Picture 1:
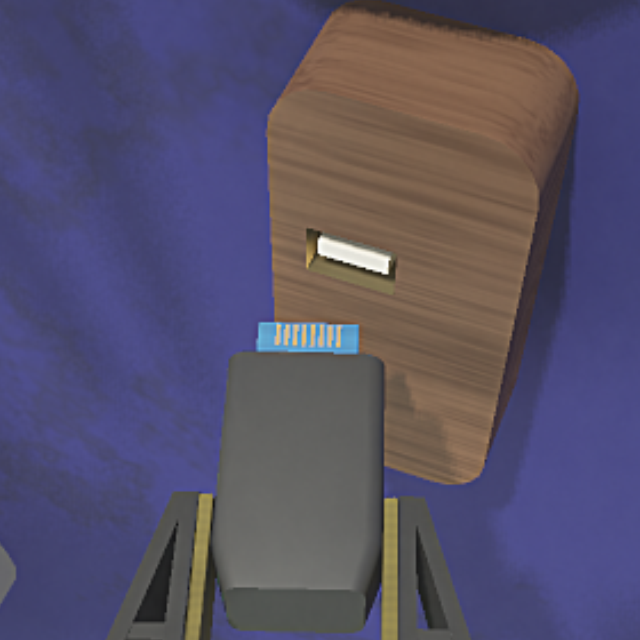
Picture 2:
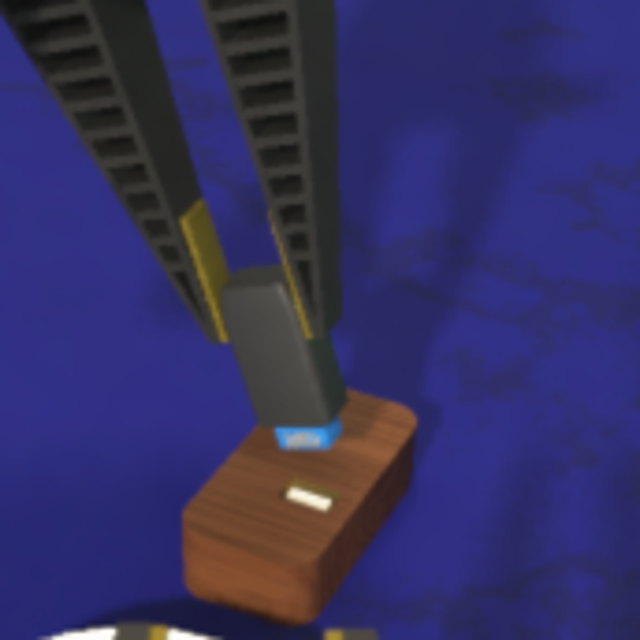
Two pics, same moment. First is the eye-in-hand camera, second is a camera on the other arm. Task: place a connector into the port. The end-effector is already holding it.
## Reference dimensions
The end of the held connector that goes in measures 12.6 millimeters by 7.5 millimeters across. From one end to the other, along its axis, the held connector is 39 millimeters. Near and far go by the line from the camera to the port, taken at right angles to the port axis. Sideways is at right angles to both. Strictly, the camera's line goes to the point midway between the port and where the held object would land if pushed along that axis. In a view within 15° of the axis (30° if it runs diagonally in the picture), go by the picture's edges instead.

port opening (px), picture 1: (350, 261)
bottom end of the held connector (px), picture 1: (309, 342)
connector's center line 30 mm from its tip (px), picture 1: (299, 539)
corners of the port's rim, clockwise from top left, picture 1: (306, 227), (397, 253), (393, 295), (306, 269)
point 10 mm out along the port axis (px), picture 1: (323, 314)
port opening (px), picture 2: (310, 494)
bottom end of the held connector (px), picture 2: (312, 440)
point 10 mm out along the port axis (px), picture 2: (311, 459)
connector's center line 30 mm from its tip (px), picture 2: (273, 317)
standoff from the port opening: 15.2 mm
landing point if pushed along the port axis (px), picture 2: (310, 494)
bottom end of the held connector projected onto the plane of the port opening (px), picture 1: (351, 262)

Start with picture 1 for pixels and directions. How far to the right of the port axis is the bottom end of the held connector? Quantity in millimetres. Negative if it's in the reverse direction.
+0.1

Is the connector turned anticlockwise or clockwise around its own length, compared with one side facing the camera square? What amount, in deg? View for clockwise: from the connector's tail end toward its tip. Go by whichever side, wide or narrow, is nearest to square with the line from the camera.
anticlockwise, 3.4°

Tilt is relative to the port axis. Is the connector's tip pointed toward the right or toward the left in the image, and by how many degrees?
Toward the left, 17.8°

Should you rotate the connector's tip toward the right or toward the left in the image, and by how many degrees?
Toward the right, 17.8°

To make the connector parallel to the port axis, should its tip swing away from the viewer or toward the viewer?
toward
